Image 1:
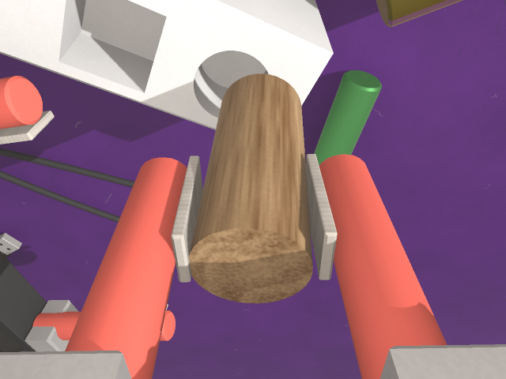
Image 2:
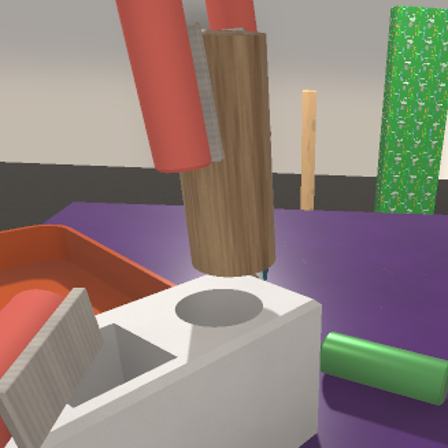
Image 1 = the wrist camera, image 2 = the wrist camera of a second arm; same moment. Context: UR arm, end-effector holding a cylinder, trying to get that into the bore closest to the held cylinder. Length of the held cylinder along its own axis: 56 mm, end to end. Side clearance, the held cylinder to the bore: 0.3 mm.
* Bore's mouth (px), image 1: (232, 88)
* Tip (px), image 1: (261, 111)
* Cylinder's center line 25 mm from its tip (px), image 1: (257, 165)
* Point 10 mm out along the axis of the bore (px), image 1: (231, 105)
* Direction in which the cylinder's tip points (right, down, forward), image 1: [0.05, -0.68, 0.74]
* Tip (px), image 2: (234, 258)
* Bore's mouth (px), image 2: (219, 306)
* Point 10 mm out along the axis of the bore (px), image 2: (217, 273)
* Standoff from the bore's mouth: 11 mm
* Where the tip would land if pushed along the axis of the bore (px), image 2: (236, 294)
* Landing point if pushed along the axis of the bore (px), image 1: (260, 91)
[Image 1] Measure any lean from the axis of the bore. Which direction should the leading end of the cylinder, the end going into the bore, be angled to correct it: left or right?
left
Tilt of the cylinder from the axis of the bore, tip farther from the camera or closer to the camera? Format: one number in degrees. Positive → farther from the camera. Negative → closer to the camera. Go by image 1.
1
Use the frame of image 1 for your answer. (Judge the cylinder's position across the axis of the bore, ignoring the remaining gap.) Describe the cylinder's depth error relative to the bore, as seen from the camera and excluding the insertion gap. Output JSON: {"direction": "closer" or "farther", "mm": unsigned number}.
{"direction": "farther", "mm": 1}
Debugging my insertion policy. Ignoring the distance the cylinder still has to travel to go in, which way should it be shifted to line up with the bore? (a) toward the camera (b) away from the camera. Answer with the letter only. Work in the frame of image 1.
a
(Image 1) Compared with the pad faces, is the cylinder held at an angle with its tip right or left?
Right
